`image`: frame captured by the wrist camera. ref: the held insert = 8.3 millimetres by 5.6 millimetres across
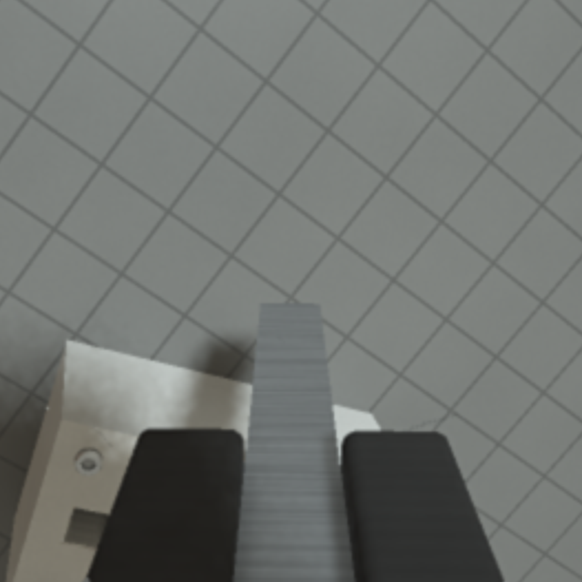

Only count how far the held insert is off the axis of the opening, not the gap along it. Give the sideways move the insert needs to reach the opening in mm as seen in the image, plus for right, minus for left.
-33.5 mm
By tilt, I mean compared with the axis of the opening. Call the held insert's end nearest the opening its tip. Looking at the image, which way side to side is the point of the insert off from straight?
Right
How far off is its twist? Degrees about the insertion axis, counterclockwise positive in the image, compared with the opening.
+18
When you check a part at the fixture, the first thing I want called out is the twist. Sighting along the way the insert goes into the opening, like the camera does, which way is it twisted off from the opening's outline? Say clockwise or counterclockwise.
counterclockwise
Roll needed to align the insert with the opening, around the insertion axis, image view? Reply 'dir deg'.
cw 18
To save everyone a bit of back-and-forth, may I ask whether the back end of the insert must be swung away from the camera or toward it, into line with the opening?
Away
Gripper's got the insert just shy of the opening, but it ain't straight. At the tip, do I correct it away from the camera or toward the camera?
Toward
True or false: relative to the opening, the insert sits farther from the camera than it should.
False
